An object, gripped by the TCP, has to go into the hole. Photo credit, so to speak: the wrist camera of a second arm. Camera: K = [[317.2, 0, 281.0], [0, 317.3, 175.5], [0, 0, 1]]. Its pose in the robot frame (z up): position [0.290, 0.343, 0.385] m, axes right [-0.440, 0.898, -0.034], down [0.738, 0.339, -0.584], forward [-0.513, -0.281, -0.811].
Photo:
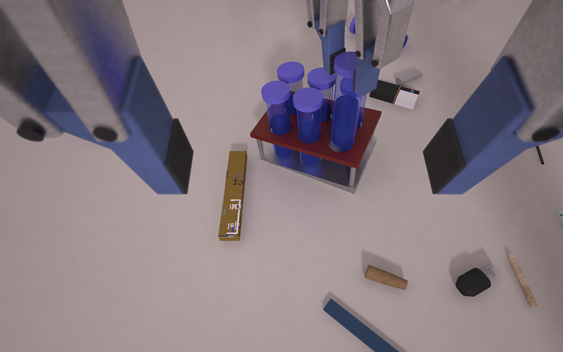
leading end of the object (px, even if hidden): x=342, y=141
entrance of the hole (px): x=340, y=143
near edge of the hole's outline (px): x=339, y=152
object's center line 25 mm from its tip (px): x=344, y=122
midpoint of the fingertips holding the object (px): x=348, y=78
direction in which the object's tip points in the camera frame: [0.06, 0.64, 0.77]
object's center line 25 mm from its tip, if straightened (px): x=343, y=123
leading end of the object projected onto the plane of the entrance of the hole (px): x=342, y=143
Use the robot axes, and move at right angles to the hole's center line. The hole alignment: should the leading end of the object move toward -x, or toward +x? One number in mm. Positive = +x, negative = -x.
0.5
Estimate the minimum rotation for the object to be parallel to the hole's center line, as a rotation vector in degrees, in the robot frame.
[1, 3, 0]
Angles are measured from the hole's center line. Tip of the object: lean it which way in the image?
Right
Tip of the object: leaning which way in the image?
Left
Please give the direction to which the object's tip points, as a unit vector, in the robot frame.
[0.05, 0.05, -1.00]
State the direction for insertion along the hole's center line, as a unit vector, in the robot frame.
[0.00, 0.07, -1.00]
